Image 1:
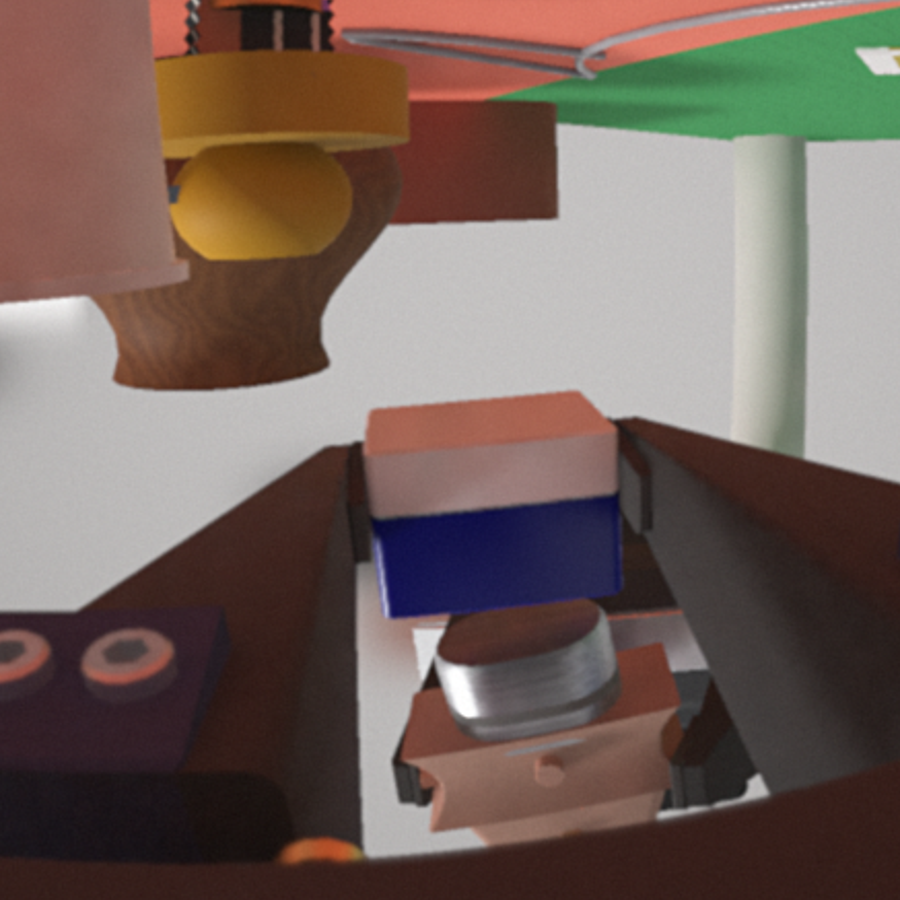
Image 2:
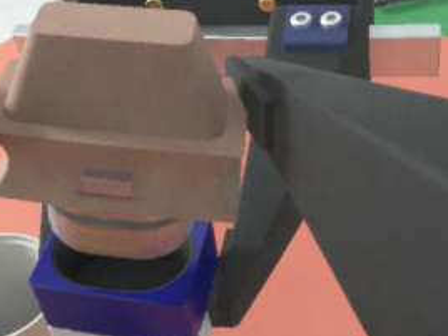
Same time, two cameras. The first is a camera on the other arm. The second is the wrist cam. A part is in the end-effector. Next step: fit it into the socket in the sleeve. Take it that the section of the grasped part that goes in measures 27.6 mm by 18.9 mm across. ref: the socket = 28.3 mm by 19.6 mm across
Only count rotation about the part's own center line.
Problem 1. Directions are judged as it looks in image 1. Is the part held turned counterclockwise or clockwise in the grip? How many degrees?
counterclockwise, 18°

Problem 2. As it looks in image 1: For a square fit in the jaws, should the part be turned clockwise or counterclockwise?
clockwise
